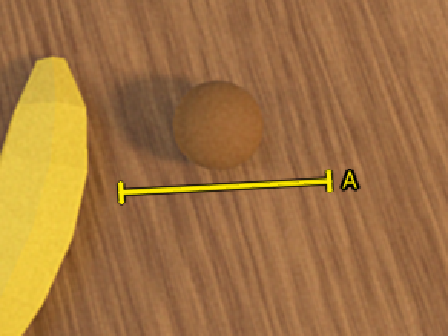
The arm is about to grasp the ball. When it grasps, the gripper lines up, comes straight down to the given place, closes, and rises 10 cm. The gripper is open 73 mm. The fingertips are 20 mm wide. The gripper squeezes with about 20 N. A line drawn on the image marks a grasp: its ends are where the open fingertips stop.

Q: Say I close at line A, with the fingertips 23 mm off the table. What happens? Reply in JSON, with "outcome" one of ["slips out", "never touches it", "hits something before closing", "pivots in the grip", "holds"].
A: {"outcome": "slips out"}
